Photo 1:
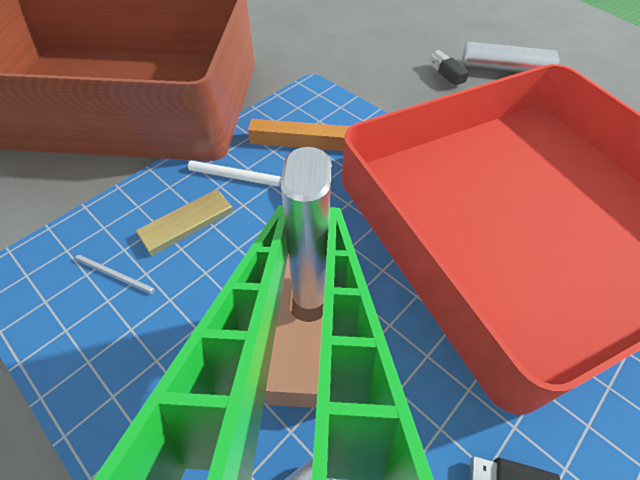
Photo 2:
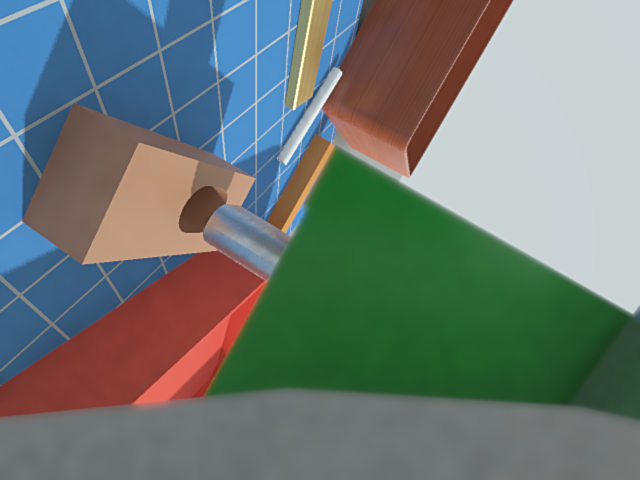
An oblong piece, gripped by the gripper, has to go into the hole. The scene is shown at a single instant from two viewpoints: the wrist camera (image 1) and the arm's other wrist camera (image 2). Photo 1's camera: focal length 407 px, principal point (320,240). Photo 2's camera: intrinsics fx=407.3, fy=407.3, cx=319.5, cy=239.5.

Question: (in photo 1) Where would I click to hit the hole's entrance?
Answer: (309,295)
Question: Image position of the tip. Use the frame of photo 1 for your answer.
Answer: (310,286)
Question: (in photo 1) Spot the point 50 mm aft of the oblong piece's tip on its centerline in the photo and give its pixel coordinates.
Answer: (308,220)
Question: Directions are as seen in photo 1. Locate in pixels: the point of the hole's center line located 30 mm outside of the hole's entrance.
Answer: (308,261)
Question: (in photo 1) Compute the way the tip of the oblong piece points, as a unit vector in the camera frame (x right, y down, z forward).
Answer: [0.00, 0.59, 0.81]
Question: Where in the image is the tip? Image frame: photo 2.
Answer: (221,222)
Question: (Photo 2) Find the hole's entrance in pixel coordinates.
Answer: (204,210)
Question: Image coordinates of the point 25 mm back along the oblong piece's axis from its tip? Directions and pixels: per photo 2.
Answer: (277,256)
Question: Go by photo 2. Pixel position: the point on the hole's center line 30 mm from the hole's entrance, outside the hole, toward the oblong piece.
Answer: (271,251)
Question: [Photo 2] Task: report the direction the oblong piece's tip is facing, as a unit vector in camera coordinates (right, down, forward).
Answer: [-0.84, -0.50, 0.20]
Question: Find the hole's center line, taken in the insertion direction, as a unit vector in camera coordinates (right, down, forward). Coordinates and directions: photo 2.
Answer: [-0.84, -0.50, 0.20]
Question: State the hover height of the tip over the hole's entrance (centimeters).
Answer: 0.79 cm
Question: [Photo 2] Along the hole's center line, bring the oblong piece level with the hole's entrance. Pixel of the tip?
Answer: (204,211)
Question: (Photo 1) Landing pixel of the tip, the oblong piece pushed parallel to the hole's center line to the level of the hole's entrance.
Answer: (310,294)
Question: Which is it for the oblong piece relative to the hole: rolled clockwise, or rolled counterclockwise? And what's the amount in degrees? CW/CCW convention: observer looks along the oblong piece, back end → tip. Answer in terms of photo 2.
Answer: 0.0°
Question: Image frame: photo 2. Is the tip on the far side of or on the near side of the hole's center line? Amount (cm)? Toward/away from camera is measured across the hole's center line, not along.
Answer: far side, 0.06 cm
